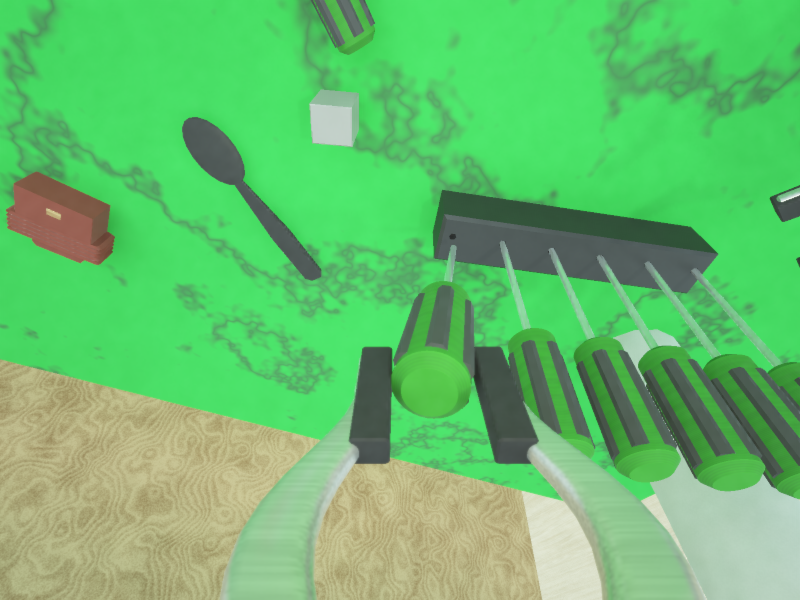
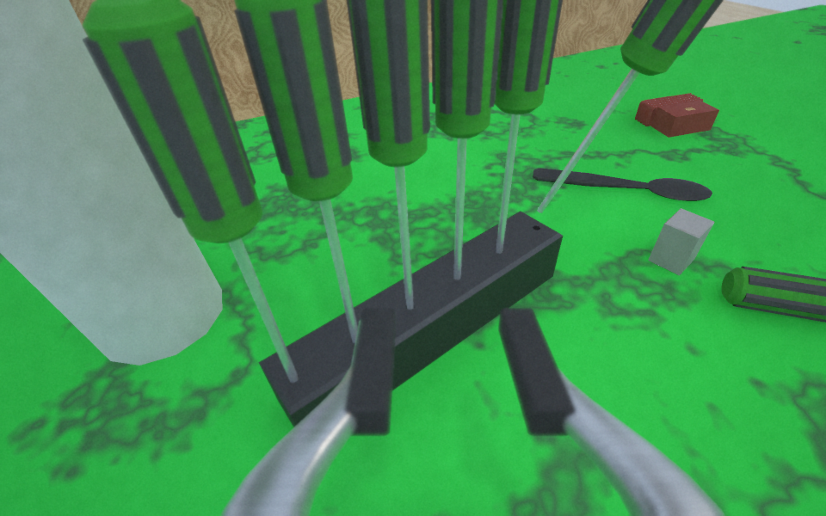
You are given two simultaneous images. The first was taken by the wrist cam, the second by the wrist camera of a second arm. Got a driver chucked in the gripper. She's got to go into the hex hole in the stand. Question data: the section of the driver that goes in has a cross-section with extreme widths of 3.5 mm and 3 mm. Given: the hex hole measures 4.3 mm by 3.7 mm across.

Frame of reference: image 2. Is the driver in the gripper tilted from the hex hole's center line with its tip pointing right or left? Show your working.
Tip at (539, 211)
50 mm back along its center line: (594, 130)
If it were straight, that would be at (556, 120)
The difference has a component of 39.4 px right
At about 2.37 px/mm, that's 39.4 / 2.37 = 16.6 mm
Its rear end leans asin(16.6 / 50) = 19° that way, so its tip points left
=> Left
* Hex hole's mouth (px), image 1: (452, 236)
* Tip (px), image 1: (453, 247)
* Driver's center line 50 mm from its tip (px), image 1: (448, 277)
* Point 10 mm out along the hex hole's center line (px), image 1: (453, 246)
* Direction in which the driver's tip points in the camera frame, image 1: [0.17, -0.38, 0.91]
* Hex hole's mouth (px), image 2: (536, 227)
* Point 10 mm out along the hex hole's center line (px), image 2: (539, 213)
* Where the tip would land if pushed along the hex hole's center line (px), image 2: (536, 227)
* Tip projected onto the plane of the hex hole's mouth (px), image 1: (452, 236)
